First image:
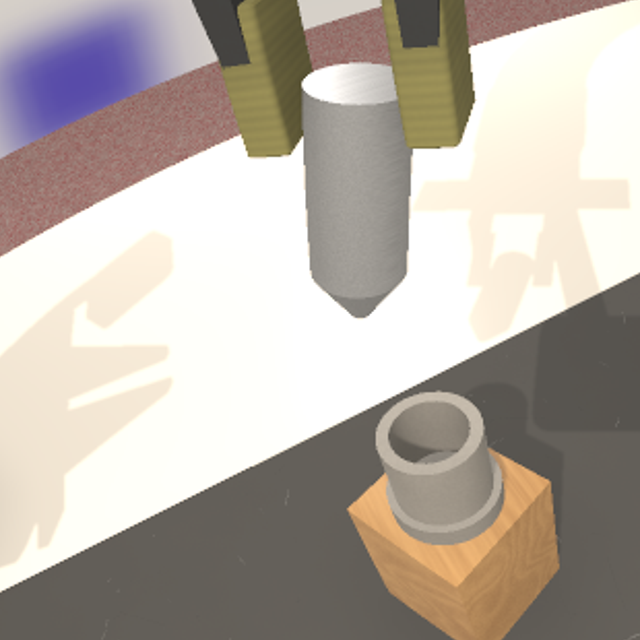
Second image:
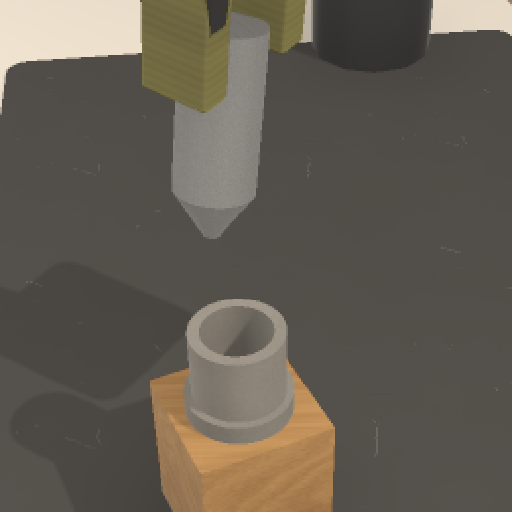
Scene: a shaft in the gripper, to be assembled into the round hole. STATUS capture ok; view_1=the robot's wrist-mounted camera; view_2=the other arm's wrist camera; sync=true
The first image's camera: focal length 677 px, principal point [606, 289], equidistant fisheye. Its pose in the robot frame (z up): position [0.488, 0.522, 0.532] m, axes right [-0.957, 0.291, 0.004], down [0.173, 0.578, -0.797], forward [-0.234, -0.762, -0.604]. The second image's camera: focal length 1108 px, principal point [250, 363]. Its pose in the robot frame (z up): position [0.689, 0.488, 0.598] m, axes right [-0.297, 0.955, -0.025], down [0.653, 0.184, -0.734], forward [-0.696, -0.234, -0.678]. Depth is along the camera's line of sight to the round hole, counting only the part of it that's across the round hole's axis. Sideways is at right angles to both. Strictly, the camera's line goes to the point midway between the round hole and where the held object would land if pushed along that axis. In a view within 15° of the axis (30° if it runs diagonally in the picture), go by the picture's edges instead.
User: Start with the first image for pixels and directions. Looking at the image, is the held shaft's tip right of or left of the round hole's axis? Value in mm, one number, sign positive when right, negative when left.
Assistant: -7.1
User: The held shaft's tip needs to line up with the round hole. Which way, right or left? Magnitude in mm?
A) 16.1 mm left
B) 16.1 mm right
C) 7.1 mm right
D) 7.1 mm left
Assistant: C
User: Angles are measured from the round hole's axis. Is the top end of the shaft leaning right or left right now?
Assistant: Right
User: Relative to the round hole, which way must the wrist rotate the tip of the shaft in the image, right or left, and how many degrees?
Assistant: Right, 10 degrees
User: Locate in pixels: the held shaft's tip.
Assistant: [360, 312]
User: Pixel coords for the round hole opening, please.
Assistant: [428, 431]
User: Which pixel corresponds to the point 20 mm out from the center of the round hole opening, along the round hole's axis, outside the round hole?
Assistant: [411, 365]
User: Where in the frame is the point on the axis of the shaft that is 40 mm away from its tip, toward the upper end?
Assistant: [358, 117]
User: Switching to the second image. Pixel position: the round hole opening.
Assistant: [236, 330]
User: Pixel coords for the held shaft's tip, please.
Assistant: [211, 235]
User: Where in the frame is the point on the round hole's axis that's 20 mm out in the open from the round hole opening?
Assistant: [233, 265]
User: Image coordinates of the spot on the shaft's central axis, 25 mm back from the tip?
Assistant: [218, 126]
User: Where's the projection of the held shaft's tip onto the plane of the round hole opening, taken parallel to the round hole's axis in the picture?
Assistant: [218, 349]
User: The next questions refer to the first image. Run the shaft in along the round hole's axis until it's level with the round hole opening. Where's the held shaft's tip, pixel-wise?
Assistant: [395, 429]
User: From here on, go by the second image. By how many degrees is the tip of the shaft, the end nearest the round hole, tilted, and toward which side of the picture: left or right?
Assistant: 6° to the left
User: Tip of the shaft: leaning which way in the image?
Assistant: Left
